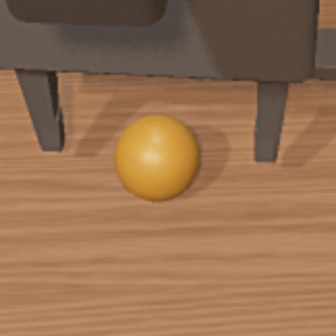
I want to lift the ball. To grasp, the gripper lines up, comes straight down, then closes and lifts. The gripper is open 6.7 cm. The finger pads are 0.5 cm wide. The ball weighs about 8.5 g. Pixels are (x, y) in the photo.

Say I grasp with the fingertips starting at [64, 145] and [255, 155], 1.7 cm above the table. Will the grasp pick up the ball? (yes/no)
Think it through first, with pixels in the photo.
Way in: clear.
The fingers overlap it by 1.3 cm from their tips.
Width at the pads: 2.8 cm
Once gripped, the pads press on it about 10° from head-on.
Weight: about 8.5 g
Center of mass: [157, 158], 0.1 cm horizontally from the middle of where it's gripped
The pads can hold that.
Answer: yes
